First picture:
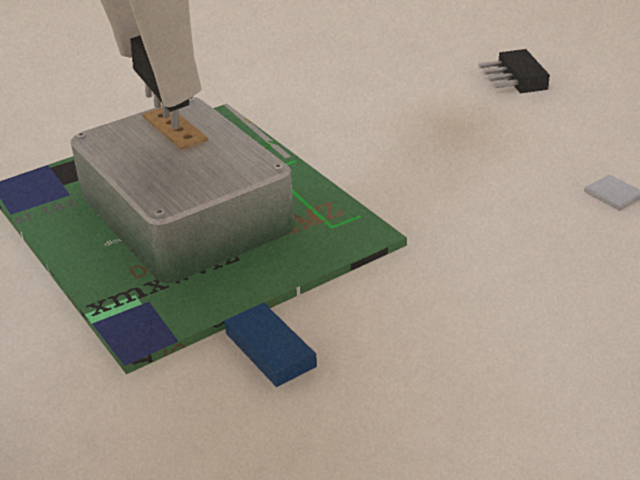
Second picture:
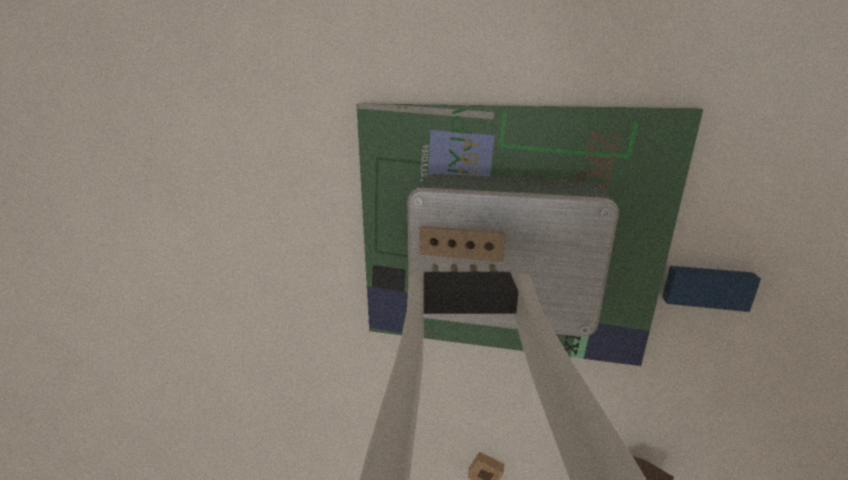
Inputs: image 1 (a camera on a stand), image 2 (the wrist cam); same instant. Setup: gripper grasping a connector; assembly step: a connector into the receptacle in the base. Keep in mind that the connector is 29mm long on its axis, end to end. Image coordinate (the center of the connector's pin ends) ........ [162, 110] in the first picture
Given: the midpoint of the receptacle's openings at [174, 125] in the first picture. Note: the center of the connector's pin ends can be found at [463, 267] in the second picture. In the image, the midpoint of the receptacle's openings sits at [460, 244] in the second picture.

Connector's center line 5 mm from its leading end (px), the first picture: [161, 101]
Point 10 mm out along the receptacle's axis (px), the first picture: [171, 105]
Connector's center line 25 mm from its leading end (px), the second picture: [469, 297]
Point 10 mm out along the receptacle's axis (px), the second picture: [457, 253]
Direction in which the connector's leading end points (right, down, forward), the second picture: [0.00, -0.38, 0.92]
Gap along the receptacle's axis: 10 mm
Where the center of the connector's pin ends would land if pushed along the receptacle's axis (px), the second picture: [466, 257]
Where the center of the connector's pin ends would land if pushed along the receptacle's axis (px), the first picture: [165, 131]
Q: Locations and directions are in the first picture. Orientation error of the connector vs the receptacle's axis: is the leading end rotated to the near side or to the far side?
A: Far side
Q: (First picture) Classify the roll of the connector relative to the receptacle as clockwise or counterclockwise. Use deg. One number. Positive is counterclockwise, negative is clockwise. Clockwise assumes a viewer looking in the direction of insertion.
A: 0
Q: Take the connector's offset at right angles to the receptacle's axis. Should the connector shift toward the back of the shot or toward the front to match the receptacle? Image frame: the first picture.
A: Toward the back
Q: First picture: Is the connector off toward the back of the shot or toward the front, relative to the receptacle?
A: Toward the front
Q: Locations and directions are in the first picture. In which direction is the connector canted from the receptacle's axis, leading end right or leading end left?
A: Left
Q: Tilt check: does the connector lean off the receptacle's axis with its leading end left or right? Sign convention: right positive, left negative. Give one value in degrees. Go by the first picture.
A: -4
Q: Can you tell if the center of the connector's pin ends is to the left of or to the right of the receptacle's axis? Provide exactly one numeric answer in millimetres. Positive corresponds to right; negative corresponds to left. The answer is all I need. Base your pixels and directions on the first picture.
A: -4
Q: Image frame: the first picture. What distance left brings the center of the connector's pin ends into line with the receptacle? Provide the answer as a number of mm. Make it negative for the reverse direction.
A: -4
